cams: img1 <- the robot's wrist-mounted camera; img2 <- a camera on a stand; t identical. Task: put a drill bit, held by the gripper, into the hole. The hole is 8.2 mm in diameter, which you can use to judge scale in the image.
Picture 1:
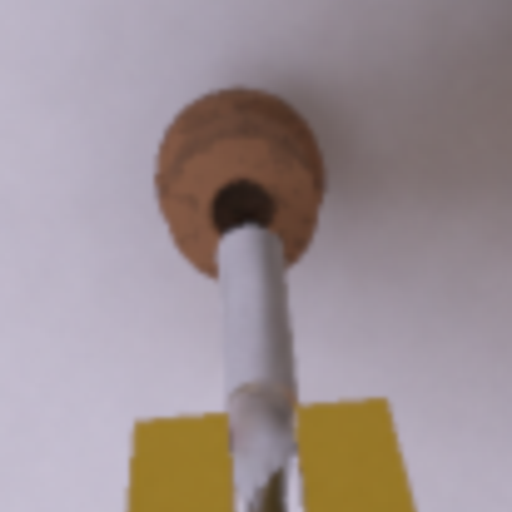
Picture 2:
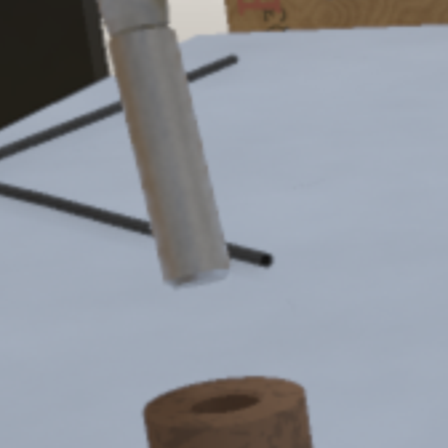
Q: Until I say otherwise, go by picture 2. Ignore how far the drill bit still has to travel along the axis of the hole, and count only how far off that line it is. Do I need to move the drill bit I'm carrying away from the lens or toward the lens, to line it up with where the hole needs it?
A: I need to move it toward the lens.

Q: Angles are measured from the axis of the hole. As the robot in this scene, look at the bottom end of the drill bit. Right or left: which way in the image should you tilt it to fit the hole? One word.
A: left

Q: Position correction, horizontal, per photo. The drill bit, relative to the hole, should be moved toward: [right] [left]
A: Right

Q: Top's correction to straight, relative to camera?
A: 20° toward the camera.

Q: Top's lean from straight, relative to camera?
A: 20° away from the camera.
